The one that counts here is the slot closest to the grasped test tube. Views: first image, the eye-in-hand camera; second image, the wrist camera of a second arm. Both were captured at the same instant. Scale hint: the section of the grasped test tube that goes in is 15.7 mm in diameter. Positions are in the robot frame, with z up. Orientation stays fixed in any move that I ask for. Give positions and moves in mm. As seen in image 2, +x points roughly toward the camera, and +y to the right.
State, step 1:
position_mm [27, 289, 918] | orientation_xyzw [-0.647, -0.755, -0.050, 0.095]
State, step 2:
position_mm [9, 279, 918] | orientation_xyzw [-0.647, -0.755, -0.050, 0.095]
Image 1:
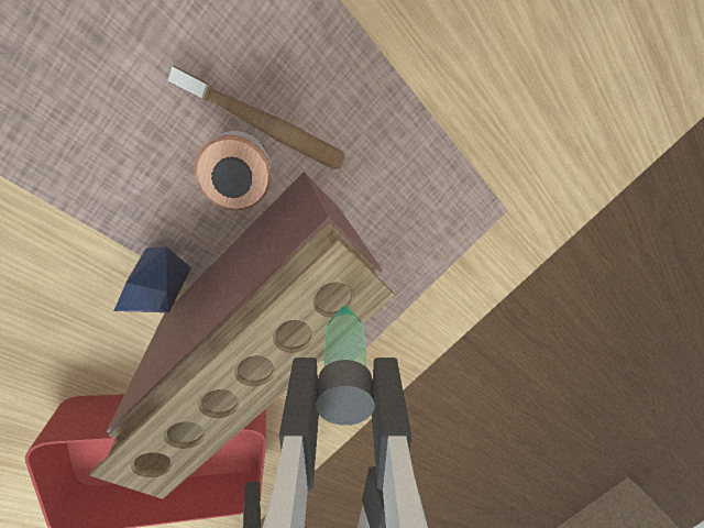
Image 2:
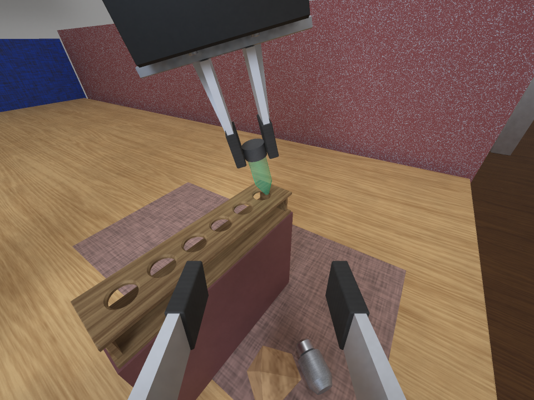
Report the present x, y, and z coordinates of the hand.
[9, 279, 918]

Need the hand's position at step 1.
[27, 289, 918]
